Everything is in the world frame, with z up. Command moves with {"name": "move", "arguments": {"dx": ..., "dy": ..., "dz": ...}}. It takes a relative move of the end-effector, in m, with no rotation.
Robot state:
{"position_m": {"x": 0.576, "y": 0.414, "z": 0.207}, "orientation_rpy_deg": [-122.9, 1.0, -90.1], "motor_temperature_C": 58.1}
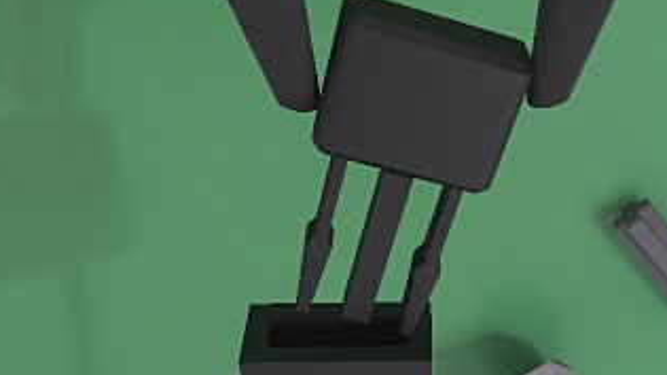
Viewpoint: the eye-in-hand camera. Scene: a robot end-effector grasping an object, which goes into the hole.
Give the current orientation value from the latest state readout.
[-122.9, 1.0, -90.1]
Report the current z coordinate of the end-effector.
0.207 m
